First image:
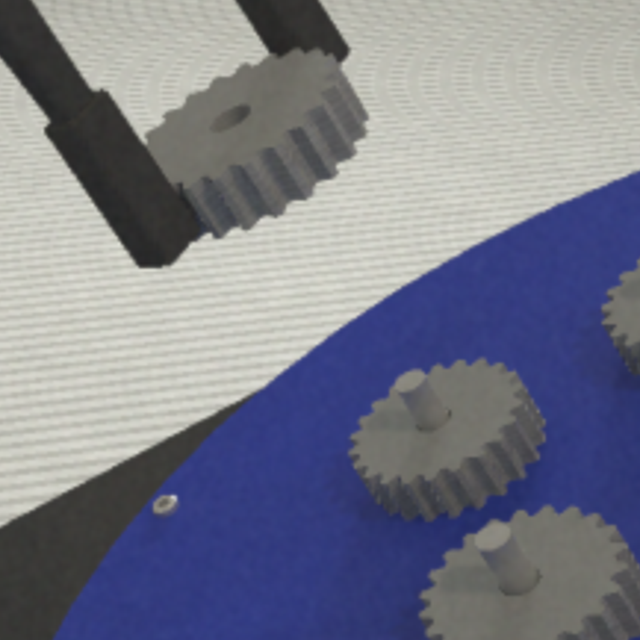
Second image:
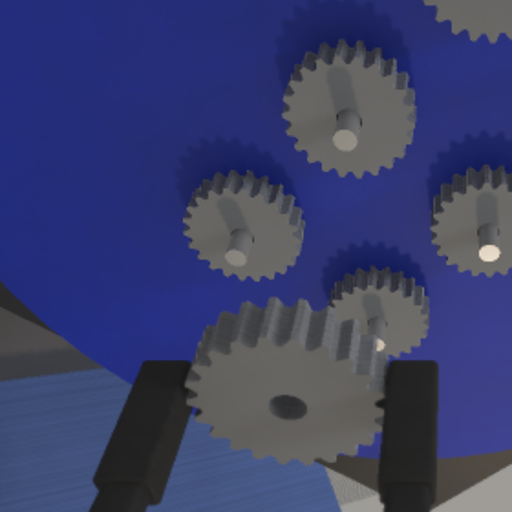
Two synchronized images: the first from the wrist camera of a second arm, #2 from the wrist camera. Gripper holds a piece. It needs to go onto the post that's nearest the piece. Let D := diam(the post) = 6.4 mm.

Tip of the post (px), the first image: [492, 536]
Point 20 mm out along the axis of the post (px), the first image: [437, 449]
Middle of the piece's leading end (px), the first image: [261, 167]
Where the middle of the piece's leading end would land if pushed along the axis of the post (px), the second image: [341, 146]
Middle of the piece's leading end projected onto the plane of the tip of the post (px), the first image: [497, 542]
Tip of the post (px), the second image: [345, 140]
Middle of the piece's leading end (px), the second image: [295, 368]
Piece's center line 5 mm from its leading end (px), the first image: [245, 142]

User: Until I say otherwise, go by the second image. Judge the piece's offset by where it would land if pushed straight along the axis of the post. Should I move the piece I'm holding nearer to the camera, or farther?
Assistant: I should move it nearer.
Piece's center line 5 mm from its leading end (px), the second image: [291, 387]
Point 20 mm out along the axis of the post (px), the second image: [336, 182]
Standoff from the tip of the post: 0.081 m
